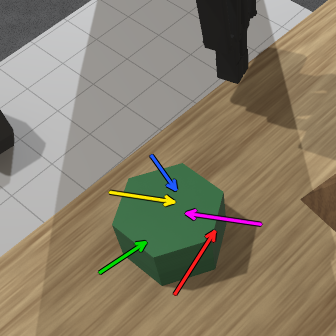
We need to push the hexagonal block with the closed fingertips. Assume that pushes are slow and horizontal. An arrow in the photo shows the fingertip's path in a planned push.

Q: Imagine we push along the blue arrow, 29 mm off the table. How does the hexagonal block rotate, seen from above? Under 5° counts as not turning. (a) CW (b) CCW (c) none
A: a

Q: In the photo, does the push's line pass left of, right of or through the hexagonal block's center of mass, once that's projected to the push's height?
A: Right of it

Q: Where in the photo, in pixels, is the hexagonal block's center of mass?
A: (172, 224)
